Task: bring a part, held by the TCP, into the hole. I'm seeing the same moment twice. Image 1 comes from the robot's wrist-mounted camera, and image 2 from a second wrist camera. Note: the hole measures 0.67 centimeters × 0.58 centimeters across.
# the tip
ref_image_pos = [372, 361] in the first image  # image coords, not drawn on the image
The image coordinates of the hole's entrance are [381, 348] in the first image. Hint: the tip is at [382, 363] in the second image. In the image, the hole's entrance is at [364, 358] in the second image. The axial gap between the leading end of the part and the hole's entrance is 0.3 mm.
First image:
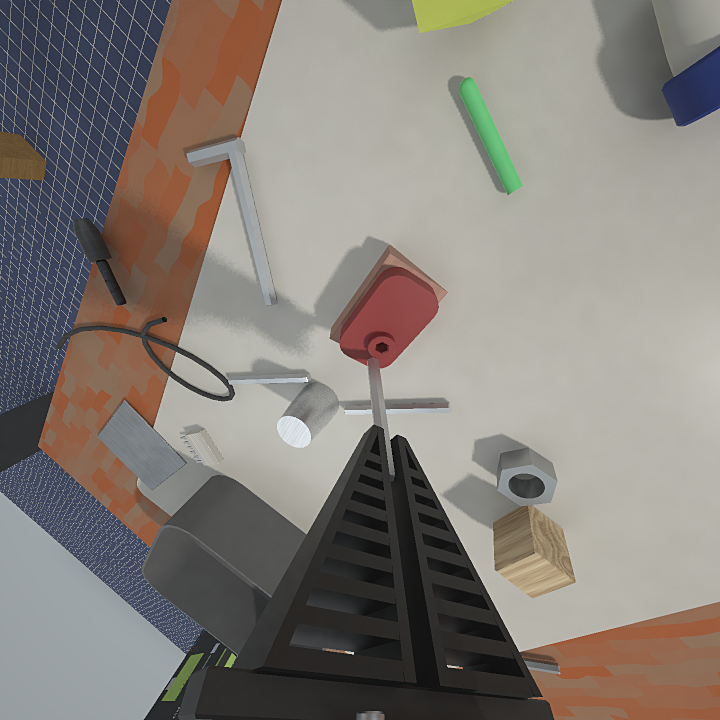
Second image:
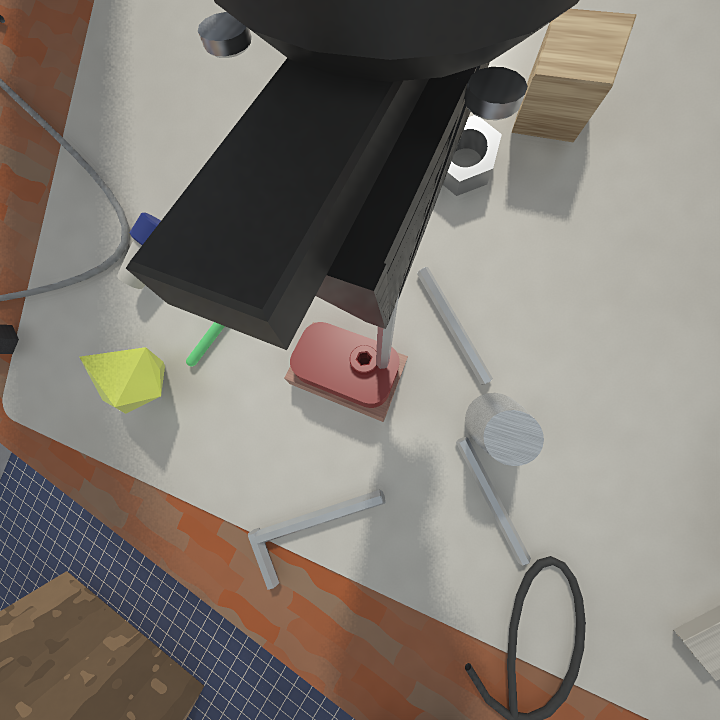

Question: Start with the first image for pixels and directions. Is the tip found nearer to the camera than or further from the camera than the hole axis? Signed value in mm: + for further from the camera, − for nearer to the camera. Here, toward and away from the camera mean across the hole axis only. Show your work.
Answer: The first image: tip at [372, 361], hole at [381, 348]
The second image: tip at [382, 363], hole at [364, 358]
Let g be the gap along the axis, d the offset away from the first image's camera, and s the offset to the right in the first image
s ≈ -4.8 mm
In the first image it looks 6.1 mm out along the axis: 0.6 g + 0.8 d + 0.02 s = 6.1
In the second image it looks 8.2 mm across the axis (right is positive): 0.99 d - 0.15 s = 8.2
Solving: g = 0.3 mm, d = 7.6 mm
So: 7.6
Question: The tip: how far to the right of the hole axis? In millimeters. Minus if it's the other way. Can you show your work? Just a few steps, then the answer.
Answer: Tip at [372, 361], hole at [381, 348]
Gap along the axis ≈ 0.3 mm
Pushed straight in, it lands at [372, 360]
Its miss has a component of 9.8 px to the left
Scale that way ≈ 2.03 px/mm
Offset = 9.8 / 2.03 = 4.8 mm
So: -4.8
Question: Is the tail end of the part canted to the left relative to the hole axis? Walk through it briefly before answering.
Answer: Tip at [372, 361]
30 mm back along its center line: [378, 407]
If it were straight, that would be at [374, 405]
The difference has a component of 3.6 px to the right
At about 2.34 px/mm, that's 3.6 / 2.34 = 1.5 mm
Its tail end leans asin(1.5 / 30) = 3° that way, so its tip points to the left
So: No
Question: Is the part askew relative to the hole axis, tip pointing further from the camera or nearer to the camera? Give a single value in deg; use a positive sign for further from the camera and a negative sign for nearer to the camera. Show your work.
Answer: Tip at [372, 361]
30 mm back along its center line: [378, 407]
If it were straight, that would be at [374, 405]
The difference has a component of 2.0 px further from the camera
At about 1.62 px/mm, that's 2.0 / 1.62 = 1.2 mm
Its tail end leans asin(1.2 / 30) = 2° that way, so its tip points nearer to the camera
So: -2
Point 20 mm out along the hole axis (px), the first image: [383, 375]
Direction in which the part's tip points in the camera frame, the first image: [-0.05, -0.65, 0.76]
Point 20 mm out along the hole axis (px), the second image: [362, 340]
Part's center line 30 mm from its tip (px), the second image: [385, 331]
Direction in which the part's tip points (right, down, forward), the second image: [0.03, 0.40, 0.91]
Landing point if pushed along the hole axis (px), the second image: [382, 363]
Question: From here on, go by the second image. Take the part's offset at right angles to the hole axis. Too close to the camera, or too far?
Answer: Too close.
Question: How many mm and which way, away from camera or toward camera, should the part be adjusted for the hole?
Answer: 2.9 mm away from the camera.
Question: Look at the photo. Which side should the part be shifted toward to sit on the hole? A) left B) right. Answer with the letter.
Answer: A
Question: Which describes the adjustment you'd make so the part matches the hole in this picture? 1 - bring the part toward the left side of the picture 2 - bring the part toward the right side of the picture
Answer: 1
